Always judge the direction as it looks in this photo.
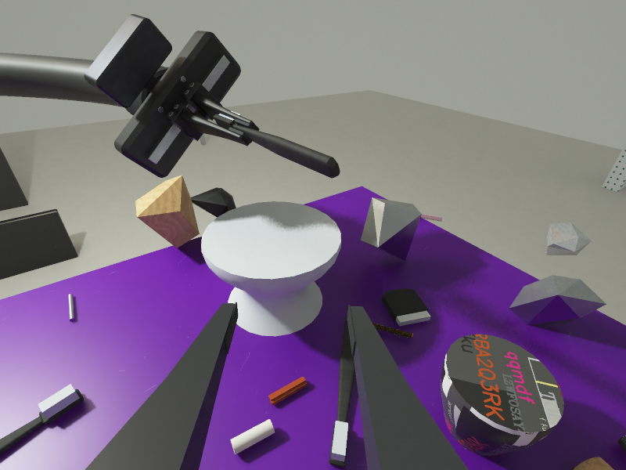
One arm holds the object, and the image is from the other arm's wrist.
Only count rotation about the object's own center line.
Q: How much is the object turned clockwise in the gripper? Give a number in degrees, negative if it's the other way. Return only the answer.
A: 17

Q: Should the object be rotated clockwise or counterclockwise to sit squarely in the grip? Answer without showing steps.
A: Counterclockwise
